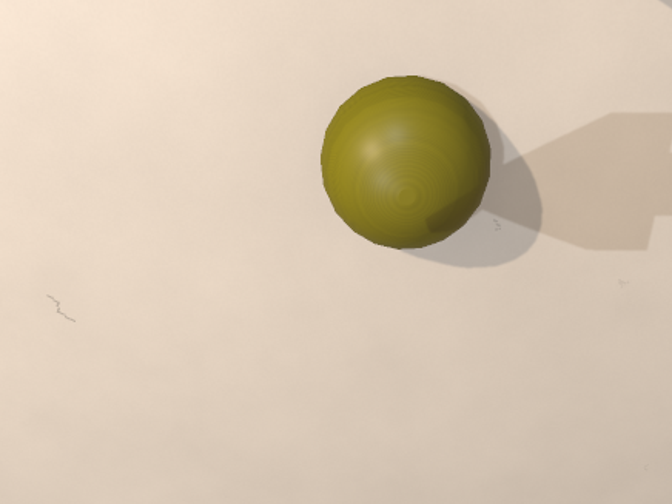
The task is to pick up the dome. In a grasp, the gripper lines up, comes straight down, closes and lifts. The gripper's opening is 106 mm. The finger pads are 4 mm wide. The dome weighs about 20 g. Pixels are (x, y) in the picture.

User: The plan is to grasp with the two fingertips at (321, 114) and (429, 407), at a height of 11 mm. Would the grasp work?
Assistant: No.
